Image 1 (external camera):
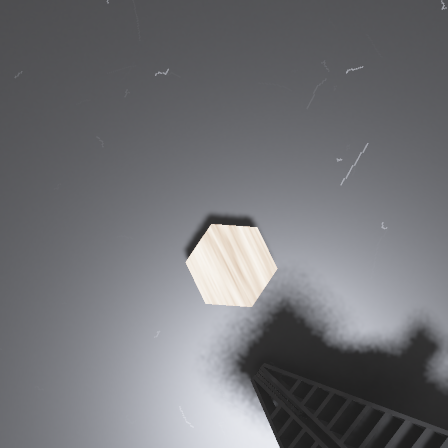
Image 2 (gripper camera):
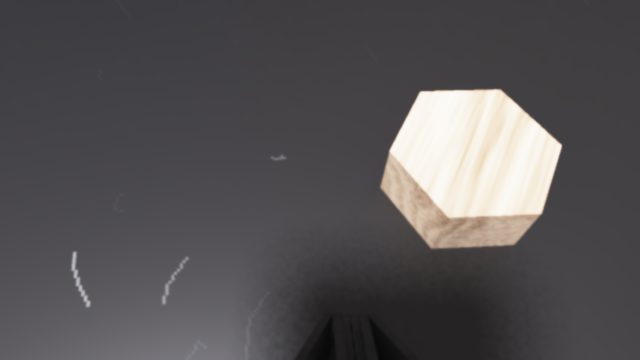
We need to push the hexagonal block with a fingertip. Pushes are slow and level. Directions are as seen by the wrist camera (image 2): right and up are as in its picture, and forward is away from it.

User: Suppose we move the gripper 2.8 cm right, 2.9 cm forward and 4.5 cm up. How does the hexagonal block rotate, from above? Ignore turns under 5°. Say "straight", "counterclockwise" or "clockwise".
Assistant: clockwise

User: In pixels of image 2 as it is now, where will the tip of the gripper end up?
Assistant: (443, 139)

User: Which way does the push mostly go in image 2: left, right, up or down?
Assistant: up

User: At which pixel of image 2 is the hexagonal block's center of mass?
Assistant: (466, 167)
